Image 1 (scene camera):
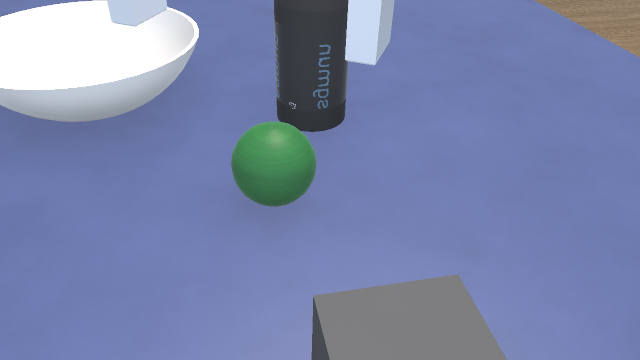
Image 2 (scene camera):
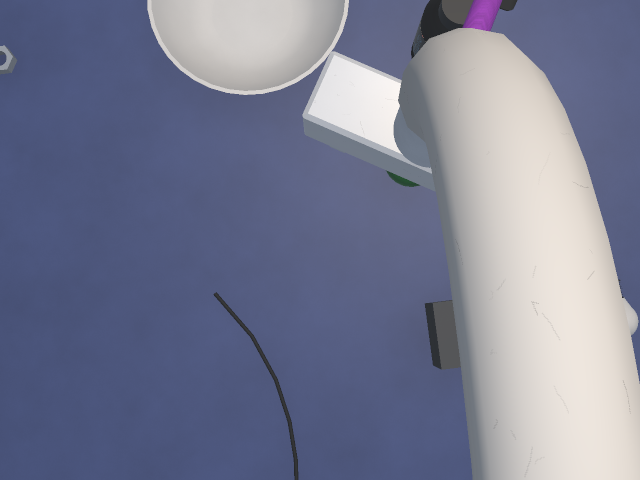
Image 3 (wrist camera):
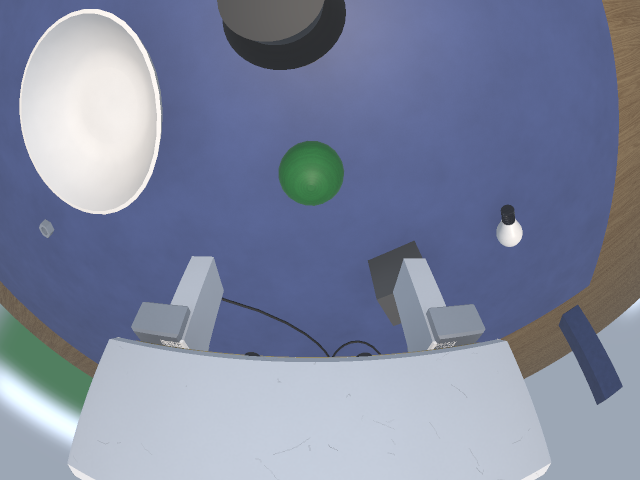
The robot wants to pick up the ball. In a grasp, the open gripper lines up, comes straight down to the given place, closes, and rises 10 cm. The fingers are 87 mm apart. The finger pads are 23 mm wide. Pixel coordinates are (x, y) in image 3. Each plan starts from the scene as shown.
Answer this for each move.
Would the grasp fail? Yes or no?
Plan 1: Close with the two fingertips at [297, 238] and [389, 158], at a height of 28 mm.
Yes
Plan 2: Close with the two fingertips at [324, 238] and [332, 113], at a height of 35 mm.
Yes
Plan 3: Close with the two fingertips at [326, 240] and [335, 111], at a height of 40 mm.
Yes
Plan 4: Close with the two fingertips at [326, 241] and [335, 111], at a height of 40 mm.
Yes
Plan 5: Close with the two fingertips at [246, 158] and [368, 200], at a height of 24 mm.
No
